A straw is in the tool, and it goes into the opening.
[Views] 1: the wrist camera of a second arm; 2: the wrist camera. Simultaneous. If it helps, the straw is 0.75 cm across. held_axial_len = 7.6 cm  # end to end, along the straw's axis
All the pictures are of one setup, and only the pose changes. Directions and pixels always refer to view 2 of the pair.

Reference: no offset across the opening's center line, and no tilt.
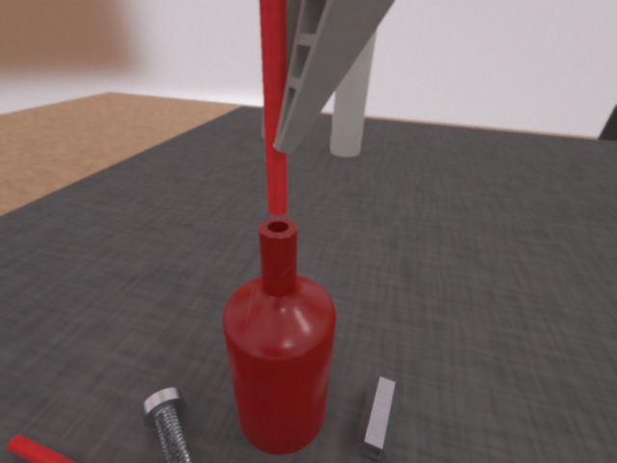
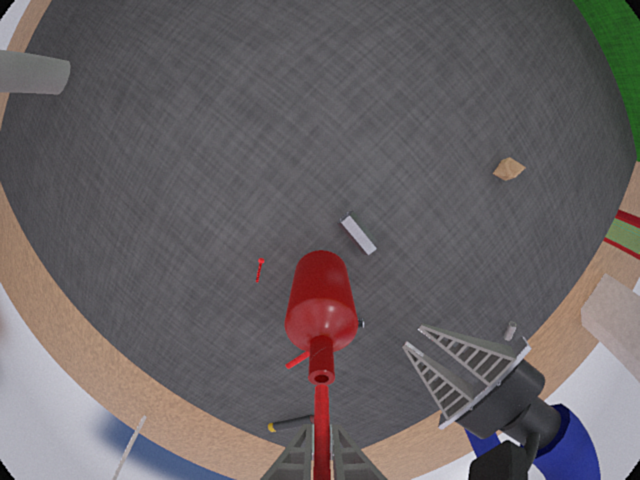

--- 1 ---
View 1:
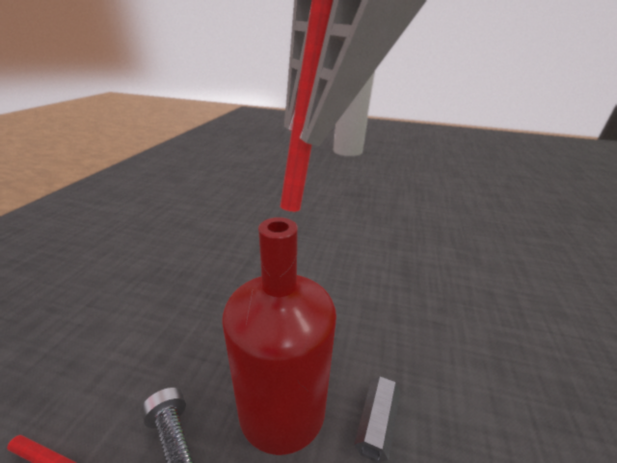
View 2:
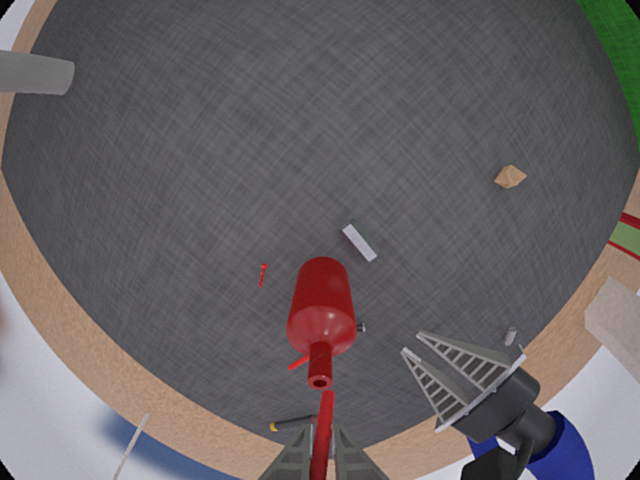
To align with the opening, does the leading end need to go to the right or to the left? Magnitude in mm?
Left, 4.9 mm
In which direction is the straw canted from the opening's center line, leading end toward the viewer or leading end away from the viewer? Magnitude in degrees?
Away, 12 deg
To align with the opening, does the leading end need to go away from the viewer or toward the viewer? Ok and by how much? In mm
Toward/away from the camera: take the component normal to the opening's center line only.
Away, 3.0 mm
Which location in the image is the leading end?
(328, 394)

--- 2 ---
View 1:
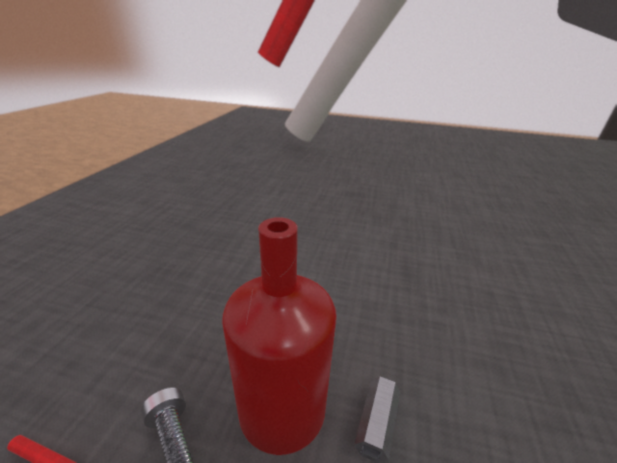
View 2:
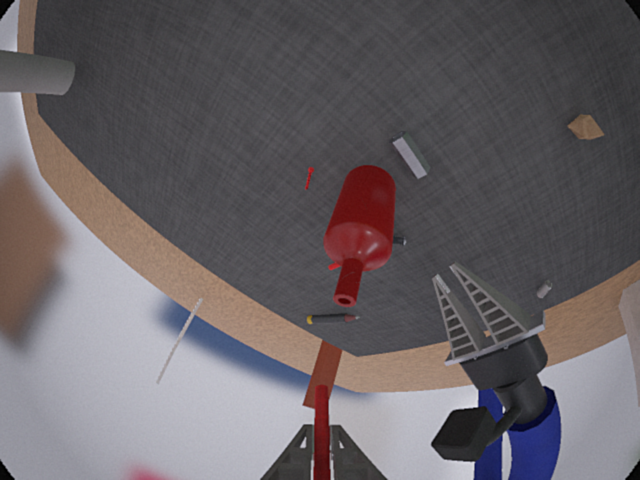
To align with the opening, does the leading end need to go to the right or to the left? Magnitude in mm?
Left, 0.5 mm
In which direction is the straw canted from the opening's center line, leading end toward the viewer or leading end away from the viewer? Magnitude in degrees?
Away, 29 deg
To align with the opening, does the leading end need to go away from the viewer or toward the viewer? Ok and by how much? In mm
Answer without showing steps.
Toward, 1.8 mm
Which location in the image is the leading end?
(321, 388)

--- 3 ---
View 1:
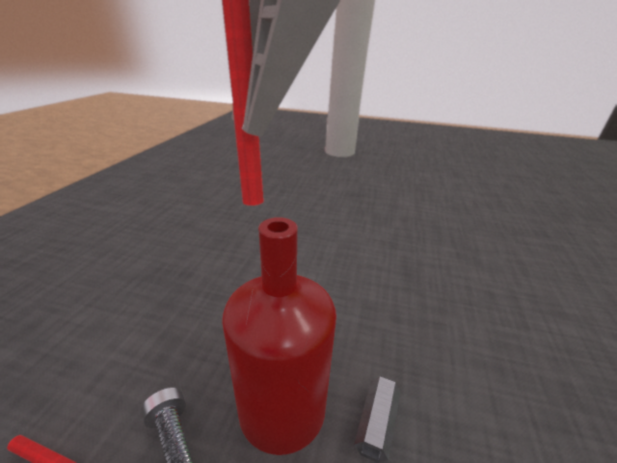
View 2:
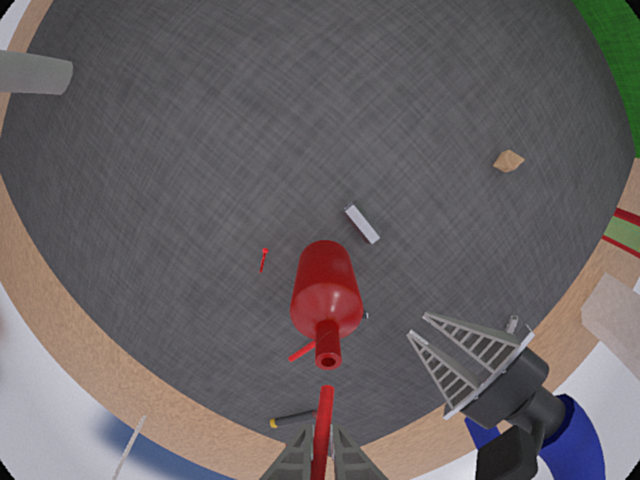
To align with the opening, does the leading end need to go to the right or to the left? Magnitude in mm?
Right, 0.9 mm
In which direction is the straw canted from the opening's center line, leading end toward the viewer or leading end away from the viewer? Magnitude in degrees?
Away, 1 deg
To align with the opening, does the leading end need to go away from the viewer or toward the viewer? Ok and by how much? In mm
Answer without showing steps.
Toward, 9.3 mm
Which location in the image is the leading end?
(327, 388)
